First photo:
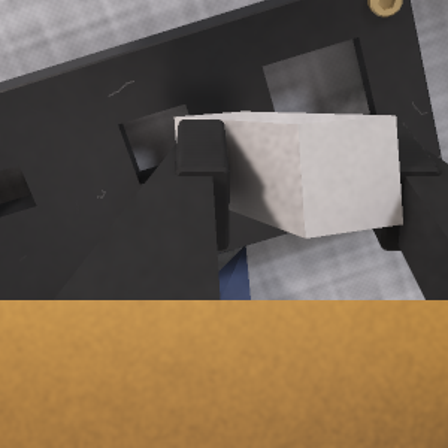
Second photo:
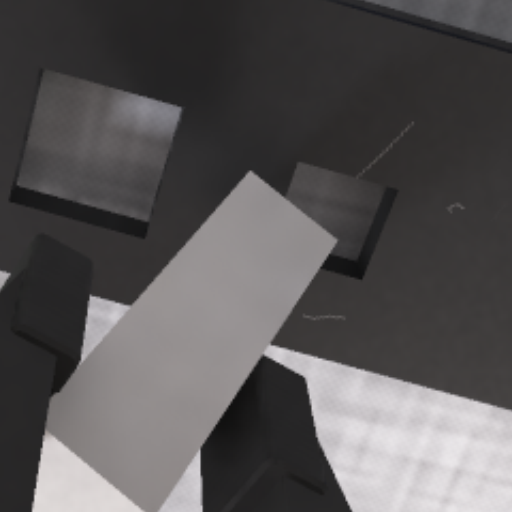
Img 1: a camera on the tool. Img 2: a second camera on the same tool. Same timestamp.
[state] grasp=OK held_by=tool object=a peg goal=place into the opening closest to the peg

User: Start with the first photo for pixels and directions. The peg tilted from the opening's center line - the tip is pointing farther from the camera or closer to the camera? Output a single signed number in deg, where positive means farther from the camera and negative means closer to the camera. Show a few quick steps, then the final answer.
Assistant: Tip at (211, 150)
50 mm back along its center line: (335, 172)
If it were straight, that would be at (244, 299)
The difference has a component of 94.2 px closer to the camera
At about 6.24 px/mm, that's 94.2 / 6.24 = 15.1 mm
Its rear end leans asin(15.1 / 50) = 18° that way, so its tip points farther from the camera
Final answer: 18
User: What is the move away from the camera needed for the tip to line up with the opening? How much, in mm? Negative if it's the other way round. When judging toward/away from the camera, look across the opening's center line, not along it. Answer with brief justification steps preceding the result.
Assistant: The first photo: tip at (211, 150), opening at (162, 145)
The second photo: tip at (265, 239), opening at (330, 222)
Let g be the gap along the axis, d the offset away from the first photo's camera, and s the offset to the right in the first photo
s ≈ 10.1 mm
In the first photo it looks 1.8 mm out along the axis: 0.41 g + 0.91 d - 0.07 s = 1.8
In the second photo it looks 0.1 mm out along the axis: 0.39 g - 0.68 d - 0.61 s = 0.1
Solving: g = 11.7 mm, d = -2.5 mm
Final answer: 2.5
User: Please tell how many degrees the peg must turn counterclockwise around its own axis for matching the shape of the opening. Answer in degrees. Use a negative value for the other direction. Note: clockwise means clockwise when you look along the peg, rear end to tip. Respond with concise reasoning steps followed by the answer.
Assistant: Across its tip, its midline runs from (209, 114) to (214, 187)
Matched to the opening, that would run from (199, 116) to (223, 184)
So it's rolled about 17° clockwise
Final answer: 17
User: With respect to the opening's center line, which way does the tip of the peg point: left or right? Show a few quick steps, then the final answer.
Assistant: Tip at (211, 150)
50 mm back along its center line: (335, 172)
If it were straight, that would be at (244, 299)
The difference has a component of 107.5 px right
At about 7.18 px/mm, that's 107.5 / 7.18 = 15.0 mm
Its rear end leans asin(15.0 / 50) = 17° that way, so its tip points left
Final answer: left
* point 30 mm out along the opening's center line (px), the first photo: (166, 212)
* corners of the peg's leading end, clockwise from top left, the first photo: (174, 117), (242, 111), (247, 183), (179, 191)
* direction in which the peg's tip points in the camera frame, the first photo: [-0.32, 0.02, 0.95]
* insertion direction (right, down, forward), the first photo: [-0.07, -0.34, 0.94]
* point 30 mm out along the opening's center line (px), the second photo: (354, 316)
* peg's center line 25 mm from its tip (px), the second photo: (187, 340)
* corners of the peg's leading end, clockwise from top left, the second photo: (250, 170), (338, 240), (279, 304), (197, 238)
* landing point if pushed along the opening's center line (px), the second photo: (262, 207)
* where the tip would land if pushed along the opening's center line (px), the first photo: (206, 128)
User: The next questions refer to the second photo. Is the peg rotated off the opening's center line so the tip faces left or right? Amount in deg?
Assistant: 25 deg right
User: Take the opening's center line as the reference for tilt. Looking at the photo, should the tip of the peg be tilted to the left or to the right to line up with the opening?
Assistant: To the left.
